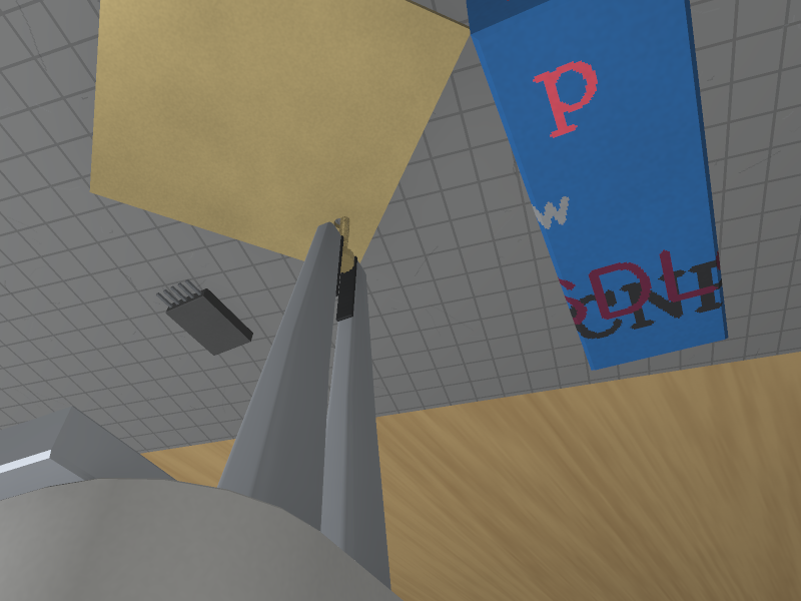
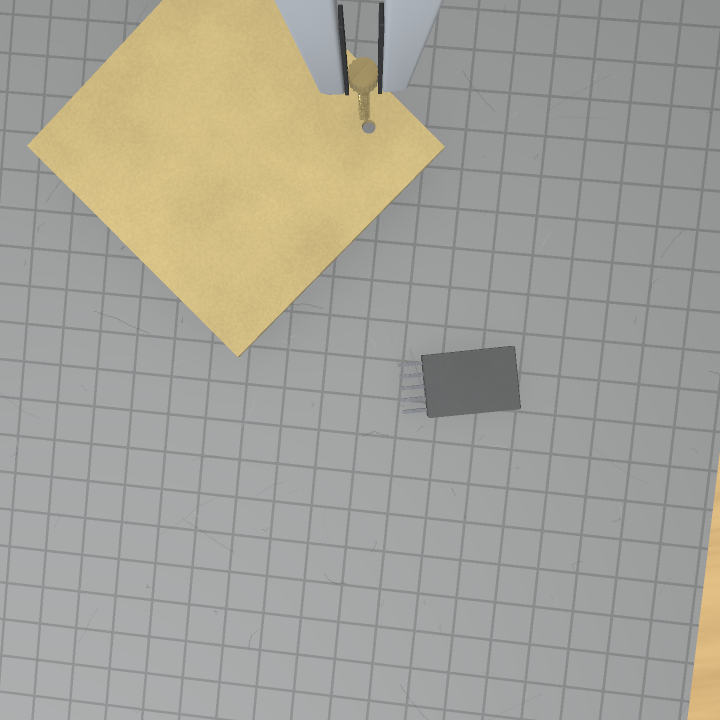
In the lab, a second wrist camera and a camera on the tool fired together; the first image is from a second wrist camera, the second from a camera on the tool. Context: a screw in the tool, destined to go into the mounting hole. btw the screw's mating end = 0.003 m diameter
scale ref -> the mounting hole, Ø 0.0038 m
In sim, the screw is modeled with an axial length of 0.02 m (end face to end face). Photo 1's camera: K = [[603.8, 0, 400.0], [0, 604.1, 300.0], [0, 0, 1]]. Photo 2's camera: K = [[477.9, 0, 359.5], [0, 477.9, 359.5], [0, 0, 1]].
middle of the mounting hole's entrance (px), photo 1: (340, 223)
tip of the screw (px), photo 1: (345, 220)
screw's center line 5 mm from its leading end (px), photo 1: (344, 230)
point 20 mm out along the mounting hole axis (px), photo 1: (332, 267)
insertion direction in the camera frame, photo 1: [0.03, -0.69, 0.72]
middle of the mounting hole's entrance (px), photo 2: (368, 126)
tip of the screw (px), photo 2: (364, 116)
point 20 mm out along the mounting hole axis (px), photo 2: (367, 87)
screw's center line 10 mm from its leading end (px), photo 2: (363, 95)
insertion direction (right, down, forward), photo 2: [0.04, -0.03, 1.00]
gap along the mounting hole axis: 1.1 mm
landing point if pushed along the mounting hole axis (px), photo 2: (364, 118)
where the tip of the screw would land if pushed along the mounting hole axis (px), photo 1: (345, 218)
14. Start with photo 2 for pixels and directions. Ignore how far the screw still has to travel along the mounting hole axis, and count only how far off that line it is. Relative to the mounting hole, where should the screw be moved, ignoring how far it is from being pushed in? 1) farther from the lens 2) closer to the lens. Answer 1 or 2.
2
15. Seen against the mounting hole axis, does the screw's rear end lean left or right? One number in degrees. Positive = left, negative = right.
-1
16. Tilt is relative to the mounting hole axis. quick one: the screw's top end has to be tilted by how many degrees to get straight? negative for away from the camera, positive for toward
+2°
